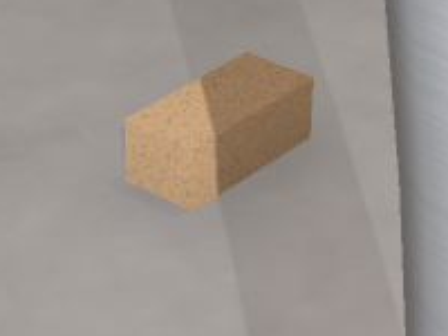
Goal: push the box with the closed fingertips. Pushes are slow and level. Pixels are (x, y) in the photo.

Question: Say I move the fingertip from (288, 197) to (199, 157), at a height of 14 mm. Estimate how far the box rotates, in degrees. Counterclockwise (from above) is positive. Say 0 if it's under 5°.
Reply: -23

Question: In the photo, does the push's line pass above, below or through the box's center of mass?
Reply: Below it

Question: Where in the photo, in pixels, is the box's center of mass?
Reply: (220, 128)
